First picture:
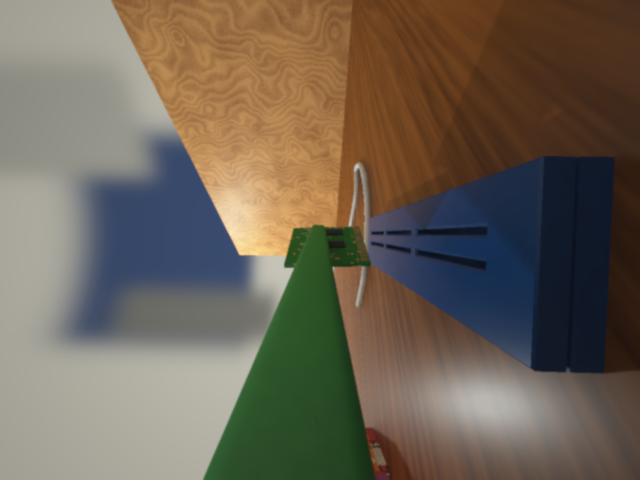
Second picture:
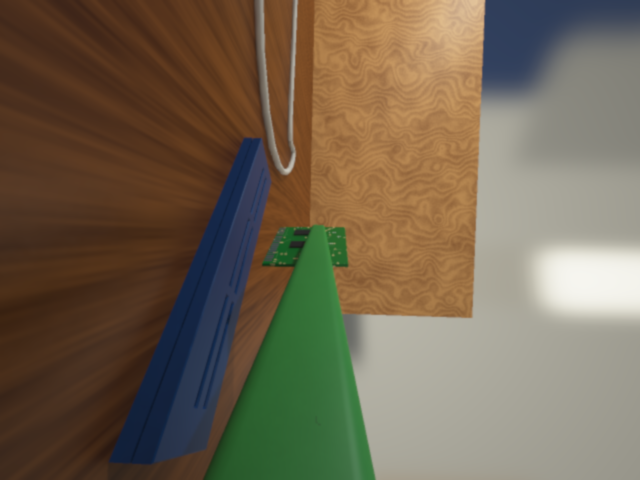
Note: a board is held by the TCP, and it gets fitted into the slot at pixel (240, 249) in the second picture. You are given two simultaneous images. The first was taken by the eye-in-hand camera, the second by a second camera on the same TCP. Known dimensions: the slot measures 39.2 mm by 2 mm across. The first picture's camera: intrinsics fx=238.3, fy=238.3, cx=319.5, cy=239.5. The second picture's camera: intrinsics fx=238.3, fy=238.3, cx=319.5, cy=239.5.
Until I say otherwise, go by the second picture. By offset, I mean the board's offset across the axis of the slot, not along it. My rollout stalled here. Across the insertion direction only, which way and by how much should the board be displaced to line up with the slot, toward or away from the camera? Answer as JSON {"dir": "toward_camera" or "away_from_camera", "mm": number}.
{"dir": "toward_camera", "mm": 4.1}
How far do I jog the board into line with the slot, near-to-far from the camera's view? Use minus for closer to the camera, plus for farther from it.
-4.1 mm
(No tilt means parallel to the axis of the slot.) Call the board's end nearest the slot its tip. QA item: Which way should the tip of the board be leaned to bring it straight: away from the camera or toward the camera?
The tip should be leaned 2° toward the camera.
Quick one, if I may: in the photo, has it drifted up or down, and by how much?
Up, 2.9 mm
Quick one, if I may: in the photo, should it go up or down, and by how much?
Down, 2.9 mm
